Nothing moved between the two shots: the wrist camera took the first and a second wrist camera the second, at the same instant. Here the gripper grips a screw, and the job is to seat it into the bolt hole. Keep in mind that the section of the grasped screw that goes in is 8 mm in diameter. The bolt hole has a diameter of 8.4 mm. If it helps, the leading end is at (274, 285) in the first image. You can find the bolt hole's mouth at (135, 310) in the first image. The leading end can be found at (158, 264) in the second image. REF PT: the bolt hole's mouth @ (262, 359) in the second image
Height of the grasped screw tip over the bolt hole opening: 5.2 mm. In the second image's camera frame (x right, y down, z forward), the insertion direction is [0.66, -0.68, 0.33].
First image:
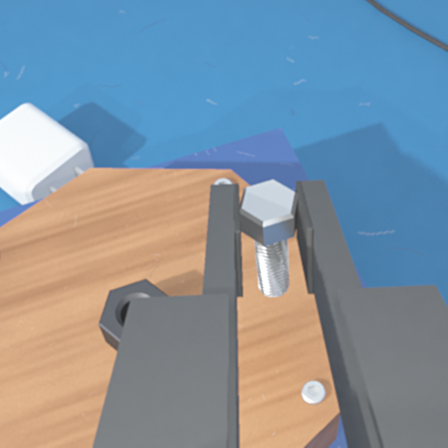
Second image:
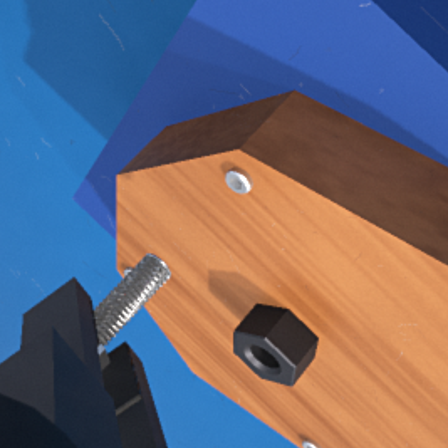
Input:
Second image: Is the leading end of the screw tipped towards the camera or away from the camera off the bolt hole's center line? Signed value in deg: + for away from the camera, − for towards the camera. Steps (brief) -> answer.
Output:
Leading end at (158, 264)
20 mm back along its center line: (101, 325)
If it were straight, that would be at (104, 324)
The difference has a component of 3.0 px away from the camera
At about 1.63 px/mm, that's 3.0 / 1.63 = 1.8 mm
Its rear end leans asin(1.8 / 20) = 5° that way, so its leading end points towards the camera
So: -5
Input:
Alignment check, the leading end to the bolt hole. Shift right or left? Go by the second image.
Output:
right
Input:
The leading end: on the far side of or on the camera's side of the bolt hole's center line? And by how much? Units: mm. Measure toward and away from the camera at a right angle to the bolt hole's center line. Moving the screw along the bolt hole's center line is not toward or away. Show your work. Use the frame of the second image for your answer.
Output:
The second image: leading end at (158, 264), bolt hole at (262, 359)
The first image: leading end at (274, 285), bolt hole at (135, 310)
Let g be the gap along the axis, d the offset away from the second image's camera, and s the offset to the right in the second image
s ≈ -33.0 mm
In the second image it looks -3.0 mm out along the axis: 0.9 g + 0.44 d + 0.04 s = -3.0
In the first image it looks -5.3 mm out along the axis: 0.5 g + 0.86 d - 0.13 s = -5.3
Solving: g = 5.0 mm, d = -14.1 mm
So: camera's side, 14.1 mm
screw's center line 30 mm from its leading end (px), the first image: (268, 207)
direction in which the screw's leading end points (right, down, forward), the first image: [0.07, 0.68, 0.73]
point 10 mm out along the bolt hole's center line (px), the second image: (238, 388)
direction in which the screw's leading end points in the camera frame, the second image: [0.68, -0.70, 0.24]
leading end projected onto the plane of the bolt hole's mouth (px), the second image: (172, 250)
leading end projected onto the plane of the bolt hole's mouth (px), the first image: (274, 295)
